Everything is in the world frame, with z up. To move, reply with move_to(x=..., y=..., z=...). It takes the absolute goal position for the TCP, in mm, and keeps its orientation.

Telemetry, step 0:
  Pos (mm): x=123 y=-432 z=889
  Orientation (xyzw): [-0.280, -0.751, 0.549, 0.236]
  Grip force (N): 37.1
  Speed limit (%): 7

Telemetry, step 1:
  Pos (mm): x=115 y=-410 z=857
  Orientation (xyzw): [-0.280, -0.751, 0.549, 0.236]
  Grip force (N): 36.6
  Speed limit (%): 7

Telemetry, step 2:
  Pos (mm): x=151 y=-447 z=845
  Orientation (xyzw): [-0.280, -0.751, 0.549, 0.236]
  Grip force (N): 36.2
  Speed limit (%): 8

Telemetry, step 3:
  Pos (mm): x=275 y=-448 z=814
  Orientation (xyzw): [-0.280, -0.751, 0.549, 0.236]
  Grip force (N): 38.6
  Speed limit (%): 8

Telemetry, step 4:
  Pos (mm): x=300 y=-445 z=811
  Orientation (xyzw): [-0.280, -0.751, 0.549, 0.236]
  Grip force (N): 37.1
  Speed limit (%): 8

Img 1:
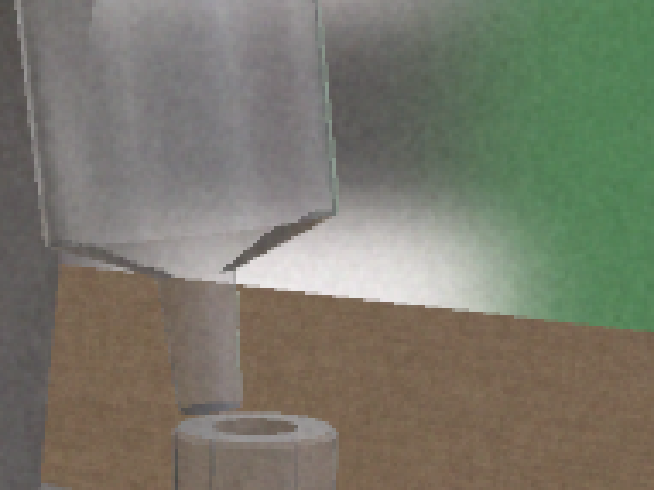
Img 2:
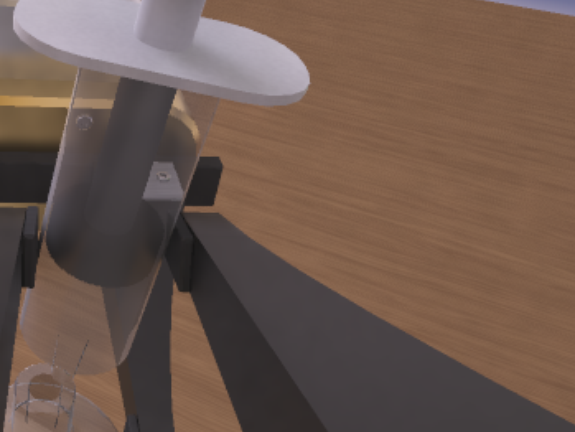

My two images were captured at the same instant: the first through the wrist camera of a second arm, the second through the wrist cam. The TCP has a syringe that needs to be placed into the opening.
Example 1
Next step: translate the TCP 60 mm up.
move_to(x=300, y=-445, z=871)

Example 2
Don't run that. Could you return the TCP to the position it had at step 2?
move_to(x=151, y=-447, z=845)
